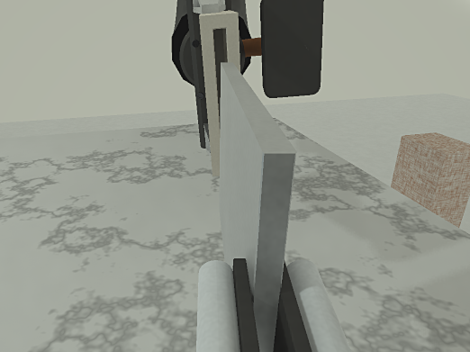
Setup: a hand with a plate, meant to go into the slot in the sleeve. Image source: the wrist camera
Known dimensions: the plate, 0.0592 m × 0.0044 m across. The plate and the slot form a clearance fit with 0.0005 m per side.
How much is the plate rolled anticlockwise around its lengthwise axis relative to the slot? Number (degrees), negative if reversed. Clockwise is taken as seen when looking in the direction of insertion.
-5

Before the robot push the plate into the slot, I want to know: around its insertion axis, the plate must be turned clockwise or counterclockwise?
Counterclockwise

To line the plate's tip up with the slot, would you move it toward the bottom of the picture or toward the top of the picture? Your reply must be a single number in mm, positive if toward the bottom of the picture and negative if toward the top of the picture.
-9.0

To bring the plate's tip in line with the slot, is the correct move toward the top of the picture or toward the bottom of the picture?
Up

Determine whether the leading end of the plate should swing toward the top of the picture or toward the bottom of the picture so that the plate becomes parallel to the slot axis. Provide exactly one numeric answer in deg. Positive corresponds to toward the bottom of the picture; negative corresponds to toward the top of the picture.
-1

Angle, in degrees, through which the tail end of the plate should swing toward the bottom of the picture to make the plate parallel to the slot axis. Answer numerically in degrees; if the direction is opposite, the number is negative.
1

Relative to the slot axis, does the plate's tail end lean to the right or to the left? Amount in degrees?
1° right
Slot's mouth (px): [224, 103]
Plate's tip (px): [225, 142]
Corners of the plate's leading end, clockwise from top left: [220, 62], [232, 62], [229, 209], [219, 209]
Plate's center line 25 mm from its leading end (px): [230, 166]
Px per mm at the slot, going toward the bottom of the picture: 2.3
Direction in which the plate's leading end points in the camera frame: [-0.04, -0.46, 0.89]

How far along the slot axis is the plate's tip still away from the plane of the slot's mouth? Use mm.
Unclear from nearly end-on: roughly 21 to 39 mm. A side view would help.
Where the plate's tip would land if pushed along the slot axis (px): [222, 122]
